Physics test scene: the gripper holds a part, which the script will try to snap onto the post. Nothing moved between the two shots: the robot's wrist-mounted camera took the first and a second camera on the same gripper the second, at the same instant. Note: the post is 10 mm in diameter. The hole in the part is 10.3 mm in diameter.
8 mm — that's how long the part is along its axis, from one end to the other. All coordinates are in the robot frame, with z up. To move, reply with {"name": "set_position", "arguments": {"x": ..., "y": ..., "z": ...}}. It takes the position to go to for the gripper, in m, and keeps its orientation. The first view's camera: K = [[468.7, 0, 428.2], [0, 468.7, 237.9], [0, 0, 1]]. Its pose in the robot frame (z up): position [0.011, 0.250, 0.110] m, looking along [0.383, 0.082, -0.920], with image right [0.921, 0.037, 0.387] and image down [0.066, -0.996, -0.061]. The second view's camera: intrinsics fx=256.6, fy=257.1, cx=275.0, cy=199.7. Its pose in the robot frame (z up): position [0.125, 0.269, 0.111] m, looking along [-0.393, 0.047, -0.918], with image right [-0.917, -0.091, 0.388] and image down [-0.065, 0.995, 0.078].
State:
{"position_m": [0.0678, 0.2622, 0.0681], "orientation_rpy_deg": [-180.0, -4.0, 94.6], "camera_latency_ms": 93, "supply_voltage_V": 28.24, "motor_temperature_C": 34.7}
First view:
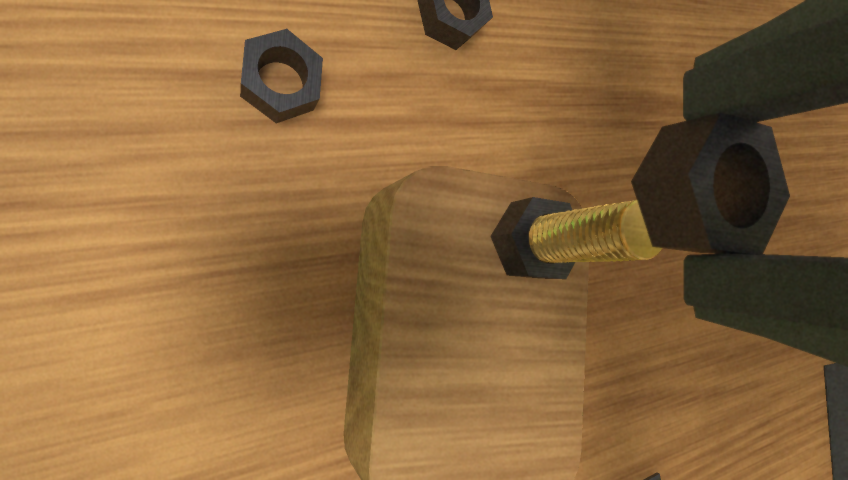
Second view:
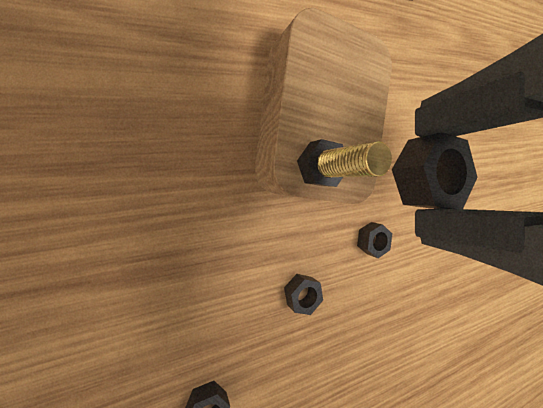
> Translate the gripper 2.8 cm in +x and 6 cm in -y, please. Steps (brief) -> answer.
Now at [0.0678, 0.2622, 0.0681]
Move by [0.0280, -0.0600, 0.0000]
x: 0.0678 + 0.0280 = 0.0958
y: 0.2622 - 0.0600 = 0.2022
z: 0.0681 + 0.0000 = 0.0681
So: {"name": "set_position", "arguments": {"x": 0.0958, "y": 0.2022, "z": 0.0681}}
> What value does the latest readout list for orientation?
[-180.0, -4.0, 94.6]
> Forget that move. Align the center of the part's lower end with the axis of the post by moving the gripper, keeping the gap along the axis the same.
{"name": "set_position", "arguments": {"x": 0.0717, "y": 0.2580, "z": 0.0681}}
